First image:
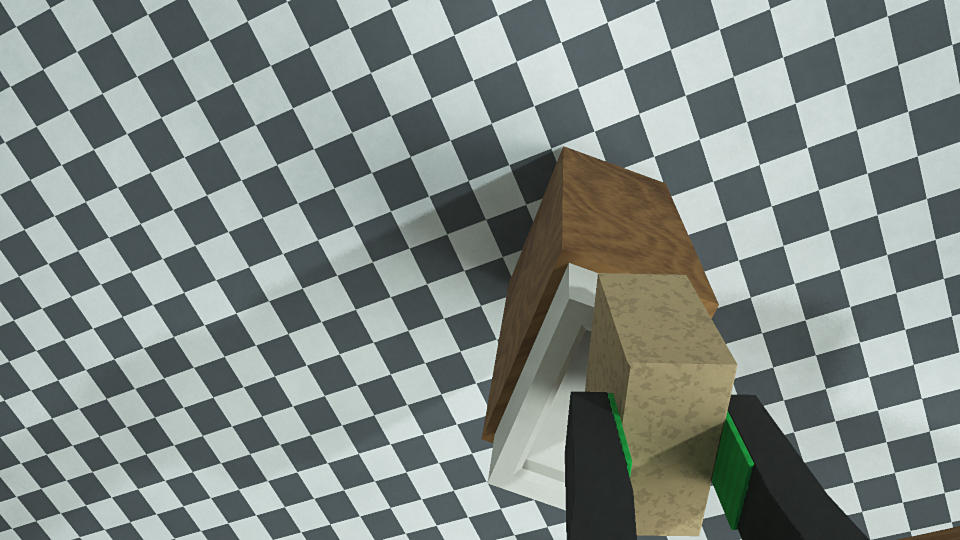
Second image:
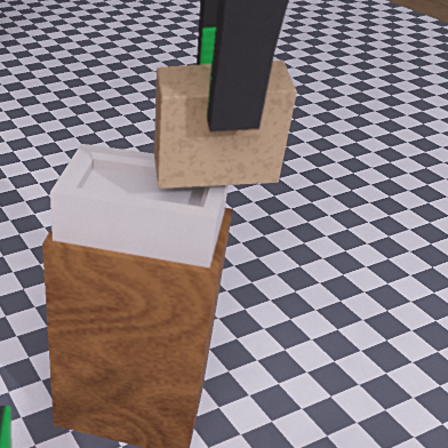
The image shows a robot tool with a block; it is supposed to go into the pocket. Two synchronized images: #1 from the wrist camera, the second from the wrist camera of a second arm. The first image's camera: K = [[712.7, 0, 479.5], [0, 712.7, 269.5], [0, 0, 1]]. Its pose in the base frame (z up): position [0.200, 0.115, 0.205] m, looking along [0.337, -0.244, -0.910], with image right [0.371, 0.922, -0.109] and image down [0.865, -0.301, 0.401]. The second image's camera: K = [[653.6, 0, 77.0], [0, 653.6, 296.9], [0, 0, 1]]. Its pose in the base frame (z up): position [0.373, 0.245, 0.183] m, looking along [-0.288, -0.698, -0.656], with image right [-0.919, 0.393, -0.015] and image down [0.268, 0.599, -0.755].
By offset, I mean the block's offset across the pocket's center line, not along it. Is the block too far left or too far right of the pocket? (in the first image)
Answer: right
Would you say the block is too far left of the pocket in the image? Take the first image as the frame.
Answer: No
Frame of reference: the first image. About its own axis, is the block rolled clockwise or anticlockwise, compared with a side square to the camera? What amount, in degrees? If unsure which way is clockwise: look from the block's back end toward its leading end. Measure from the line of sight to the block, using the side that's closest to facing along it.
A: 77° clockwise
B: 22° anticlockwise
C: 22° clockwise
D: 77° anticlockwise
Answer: C
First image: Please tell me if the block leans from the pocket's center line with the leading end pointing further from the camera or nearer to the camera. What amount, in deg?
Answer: Nearer, 4°
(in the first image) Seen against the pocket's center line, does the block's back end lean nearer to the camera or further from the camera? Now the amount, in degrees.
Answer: Further, 4°
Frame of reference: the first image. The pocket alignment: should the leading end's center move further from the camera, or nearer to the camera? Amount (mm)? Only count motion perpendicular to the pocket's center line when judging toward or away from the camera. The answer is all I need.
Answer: Further, 19.0 mm
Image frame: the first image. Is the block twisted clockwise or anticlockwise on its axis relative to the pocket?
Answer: Anticlockwise
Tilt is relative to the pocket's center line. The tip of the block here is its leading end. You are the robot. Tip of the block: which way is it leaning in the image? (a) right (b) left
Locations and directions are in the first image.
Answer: b
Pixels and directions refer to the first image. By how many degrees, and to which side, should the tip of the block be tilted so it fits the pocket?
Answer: 6° to the right
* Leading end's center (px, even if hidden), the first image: [630, 352]
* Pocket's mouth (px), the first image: [595, 421]
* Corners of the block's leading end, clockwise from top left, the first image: [599, 274], [683, 275], [657, 422], [583, 421]
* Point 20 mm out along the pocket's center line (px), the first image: [599, 486]
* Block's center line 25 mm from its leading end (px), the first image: [660, 438]
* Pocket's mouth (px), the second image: [143, 177]
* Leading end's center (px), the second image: [214, 169]
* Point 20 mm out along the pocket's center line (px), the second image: [147, 116]
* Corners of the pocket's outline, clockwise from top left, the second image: [93, 154], [209, 170], [199, 203], [75, 184]
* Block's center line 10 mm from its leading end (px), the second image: [217, 140]
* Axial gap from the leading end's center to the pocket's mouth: 5.2 mm
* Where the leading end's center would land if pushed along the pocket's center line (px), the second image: [211, 185]
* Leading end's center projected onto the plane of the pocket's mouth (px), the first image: [628, 339]
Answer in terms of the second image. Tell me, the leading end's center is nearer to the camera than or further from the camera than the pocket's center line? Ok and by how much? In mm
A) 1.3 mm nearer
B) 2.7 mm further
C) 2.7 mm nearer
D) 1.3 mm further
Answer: A
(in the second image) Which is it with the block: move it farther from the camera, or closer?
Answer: Move it farther from the camera, 1.3 mm.
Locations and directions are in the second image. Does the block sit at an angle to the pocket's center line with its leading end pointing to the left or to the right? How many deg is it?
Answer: Right, 2°
